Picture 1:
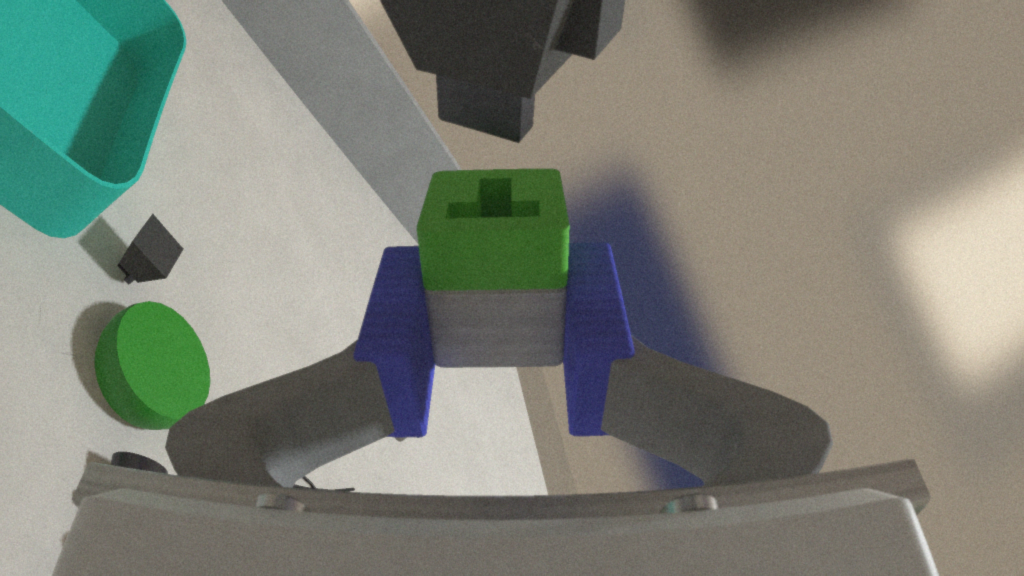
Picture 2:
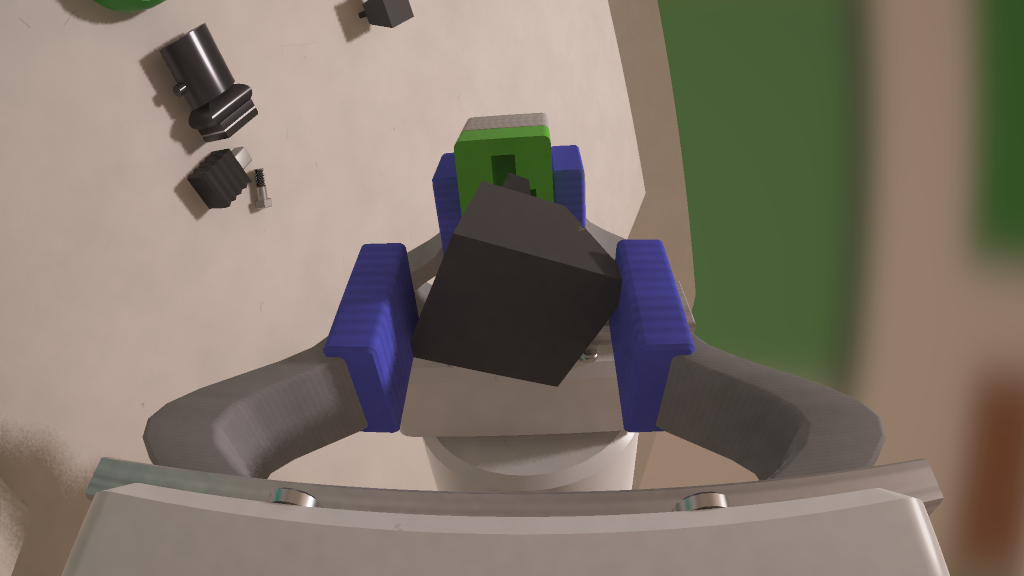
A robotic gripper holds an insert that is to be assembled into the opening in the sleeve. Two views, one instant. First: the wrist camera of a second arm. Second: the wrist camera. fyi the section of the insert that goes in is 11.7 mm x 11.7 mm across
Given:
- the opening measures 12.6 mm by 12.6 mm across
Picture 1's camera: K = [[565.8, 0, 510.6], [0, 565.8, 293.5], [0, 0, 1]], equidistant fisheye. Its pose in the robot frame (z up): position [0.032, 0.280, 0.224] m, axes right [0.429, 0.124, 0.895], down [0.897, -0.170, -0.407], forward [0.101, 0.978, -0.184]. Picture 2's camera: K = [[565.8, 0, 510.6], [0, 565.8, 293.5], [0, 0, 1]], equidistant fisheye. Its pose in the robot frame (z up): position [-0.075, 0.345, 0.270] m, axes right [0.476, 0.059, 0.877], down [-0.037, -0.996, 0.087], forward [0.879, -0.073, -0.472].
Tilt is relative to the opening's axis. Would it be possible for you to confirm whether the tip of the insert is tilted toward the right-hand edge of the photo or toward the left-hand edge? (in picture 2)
It is tilted toward the left-hand edge.
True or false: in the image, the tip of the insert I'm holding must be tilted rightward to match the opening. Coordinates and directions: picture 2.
True
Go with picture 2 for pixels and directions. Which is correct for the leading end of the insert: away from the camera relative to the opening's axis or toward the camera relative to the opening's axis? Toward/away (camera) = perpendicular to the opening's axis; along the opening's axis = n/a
Toward
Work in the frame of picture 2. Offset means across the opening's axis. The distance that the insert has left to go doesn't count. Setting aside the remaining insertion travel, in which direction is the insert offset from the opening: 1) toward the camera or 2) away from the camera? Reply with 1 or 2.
1
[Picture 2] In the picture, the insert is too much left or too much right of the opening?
Too much right
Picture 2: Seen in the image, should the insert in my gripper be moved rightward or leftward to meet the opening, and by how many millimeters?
Leftward, 0.8 mm
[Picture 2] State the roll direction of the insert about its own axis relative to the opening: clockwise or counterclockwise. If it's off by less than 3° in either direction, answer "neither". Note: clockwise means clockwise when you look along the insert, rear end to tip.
Clockwise
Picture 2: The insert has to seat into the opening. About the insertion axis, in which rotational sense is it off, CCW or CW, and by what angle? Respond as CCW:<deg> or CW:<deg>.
CW:26
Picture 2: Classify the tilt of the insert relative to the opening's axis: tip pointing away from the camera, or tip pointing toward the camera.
Toward
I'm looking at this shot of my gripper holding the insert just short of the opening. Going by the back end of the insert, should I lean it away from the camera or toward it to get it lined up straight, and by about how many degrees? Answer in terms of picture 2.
Toward the camera, 15°
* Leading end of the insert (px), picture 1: x=499, y=110
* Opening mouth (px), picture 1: x=494, y=196
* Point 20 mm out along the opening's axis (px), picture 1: x=488, y=56
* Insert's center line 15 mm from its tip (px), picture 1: x=501, y=7
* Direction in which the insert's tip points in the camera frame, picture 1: [-0.03, 0.62, 0.78]
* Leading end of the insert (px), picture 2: x=507, y=199
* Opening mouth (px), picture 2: x=505, y=184
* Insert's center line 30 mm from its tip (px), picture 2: x=513, y=318
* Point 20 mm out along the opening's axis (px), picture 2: x=499, y=220
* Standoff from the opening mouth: 12.3 mm
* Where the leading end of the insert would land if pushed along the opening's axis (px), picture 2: x=509, y=178
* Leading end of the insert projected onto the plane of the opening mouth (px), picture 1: x=501, y=192
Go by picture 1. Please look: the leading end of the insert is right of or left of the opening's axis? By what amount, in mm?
Right, 1.1 mm
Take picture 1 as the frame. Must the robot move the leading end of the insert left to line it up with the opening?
Yes
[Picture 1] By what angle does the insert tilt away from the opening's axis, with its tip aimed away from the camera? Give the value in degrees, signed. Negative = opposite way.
16
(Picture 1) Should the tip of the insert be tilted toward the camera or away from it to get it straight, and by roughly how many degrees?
Toward the camera, 16°
